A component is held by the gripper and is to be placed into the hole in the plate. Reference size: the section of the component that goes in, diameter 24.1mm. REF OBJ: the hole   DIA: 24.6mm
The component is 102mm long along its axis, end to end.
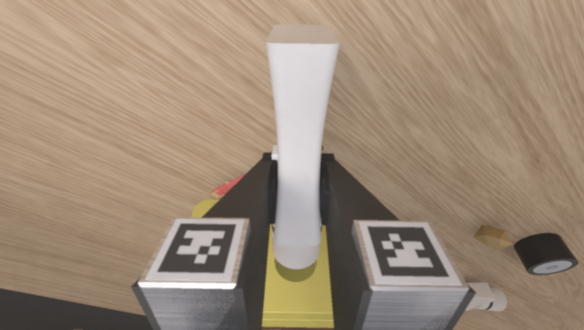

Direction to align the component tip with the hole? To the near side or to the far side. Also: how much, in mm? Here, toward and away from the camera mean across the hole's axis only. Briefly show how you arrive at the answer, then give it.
Tip at (296, 250), hole at (295, 260)
Gap along the axis ≈ 20.4 mm
Pushed straight in, it lands at (295, 265)
Its miss has a component of 5.5 px to the near side
Scale that way ≈ 1.7 px/mm
Offset = 5.5 / 1.7 = 3.2 mm
Answer: far side, 3.2 mm
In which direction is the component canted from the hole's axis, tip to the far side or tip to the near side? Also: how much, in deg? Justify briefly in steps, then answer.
Tip at (296, 250)
50 mm back along its center line: (298, 169)
If it were straight, that would be at (297, 191)
The difference has a component of 24.5 px to the far side
At about 1.95 px/mm, that's 24.5 / 1.95 = 12.6 mm
Its rear end leans asin(12.6 / 50) = 15° that way, so its tip points to the near side
Answer: near side, 15 deg
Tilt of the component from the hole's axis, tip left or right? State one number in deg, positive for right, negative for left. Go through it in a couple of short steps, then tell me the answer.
Tip at (296, 250)
50 mm back along its center line: (298, 169)
If it were straight, that would be at (297, 191)
The difference has a component of 0.0 px left
At about 2.51 px/mm, that's 0.0 / 2.51 = 0.0 mm
Its rear end leans asin(0.0 / 50) = 0° that way
Answer: 0
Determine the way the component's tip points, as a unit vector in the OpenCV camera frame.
[-0.01, 0.84, 0.55]
